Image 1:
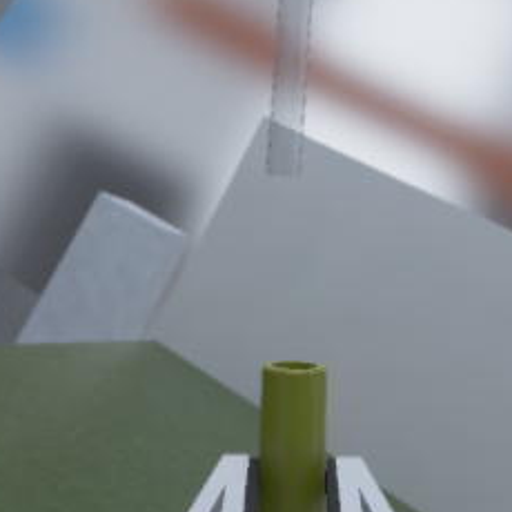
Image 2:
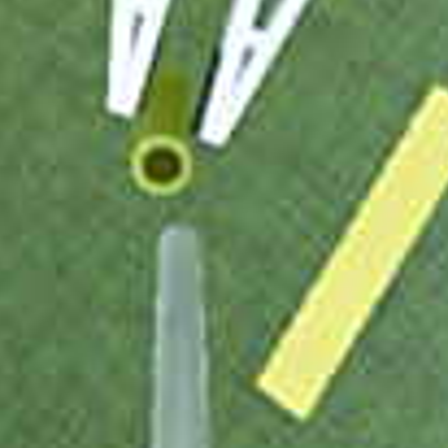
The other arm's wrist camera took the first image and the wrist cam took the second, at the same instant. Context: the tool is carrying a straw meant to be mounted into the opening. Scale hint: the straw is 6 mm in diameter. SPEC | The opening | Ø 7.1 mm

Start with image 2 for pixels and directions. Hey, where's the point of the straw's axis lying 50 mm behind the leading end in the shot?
[180, 398]
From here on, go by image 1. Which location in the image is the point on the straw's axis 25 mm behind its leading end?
[293, 28]
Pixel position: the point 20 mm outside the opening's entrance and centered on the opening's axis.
[297, 231]
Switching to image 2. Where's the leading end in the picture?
[180, 245]
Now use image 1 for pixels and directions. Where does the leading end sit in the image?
[283, 175]
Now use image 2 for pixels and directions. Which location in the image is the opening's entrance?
[161, 165]
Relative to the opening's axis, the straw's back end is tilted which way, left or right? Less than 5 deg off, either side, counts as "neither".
neither
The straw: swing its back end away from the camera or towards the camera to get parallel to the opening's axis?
Away
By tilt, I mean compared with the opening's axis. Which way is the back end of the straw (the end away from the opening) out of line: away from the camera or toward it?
Toward it
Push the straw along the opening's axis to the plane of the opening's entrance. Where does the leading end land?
[178, 164]
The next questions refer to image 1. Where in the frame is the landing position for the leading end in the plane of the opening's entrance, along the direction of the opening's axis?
[277, 366]
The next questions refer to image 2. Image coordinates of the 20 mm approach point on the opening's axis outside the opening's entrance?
[161, 219]
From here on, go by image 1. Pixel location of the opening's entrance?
[294, 365]
